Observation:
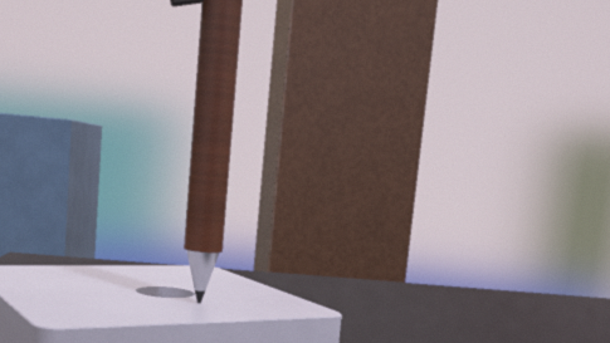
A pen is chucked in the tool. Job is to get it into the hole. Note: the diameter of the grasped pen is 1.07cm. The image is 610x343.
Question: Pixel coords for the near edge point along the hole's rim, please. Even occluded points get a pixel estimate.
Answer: (164, 297)
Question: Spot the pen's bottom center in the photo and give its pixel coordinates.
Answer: (199, 303)
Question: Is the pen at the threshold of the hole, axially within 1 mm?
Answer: yes
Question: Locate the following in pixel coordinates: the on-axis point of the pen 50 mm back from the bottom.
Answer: (213, 120)
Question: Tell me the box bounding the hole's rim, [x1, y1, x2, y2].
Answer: [135, 286, 194, 298]
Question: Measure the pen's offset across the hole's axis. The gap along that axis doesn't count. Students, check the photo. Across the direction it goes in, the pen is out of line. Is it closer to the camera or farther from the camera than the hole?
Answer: Closer
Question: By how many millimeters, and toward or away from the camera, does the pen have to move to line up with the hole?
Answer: 14 mm away from the camera.
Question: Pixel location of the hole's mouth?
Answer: (165, 292)
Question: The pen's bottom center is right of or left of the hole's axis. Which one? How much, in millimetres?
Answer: right, 10 mm
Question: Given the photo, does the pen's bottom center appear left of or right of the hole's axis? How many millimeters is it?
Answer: right, 10 mm
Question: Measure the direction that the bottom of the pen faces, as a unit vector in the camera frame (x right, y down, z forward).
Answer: [-0.09, 0.99, 0.15]
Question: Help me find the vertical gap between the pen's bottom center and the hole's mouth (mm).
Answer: 0 mm
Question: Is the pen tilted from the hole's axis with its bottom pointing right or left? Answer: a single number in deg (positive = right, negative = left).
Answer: 0
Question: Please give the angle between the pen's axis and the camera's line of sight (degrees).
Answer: 79°
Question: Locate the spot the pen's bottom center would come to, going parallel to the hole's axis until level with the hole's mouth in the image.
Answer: (199, 303)
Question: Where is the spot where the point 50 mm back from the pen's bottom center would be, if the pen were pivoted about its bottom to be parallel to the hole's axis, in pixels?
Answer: (213, 120)
